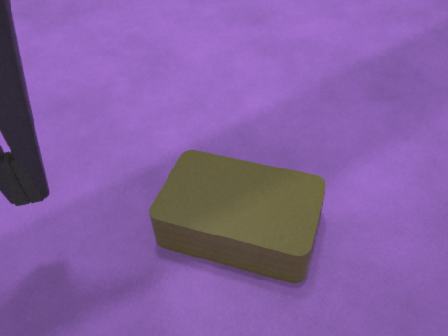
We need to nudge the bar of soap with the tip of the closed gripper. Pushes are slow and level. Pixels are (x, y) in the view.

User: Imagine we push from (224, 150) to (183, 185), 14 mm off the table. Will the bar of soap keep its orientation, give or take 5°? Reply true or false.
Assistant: false
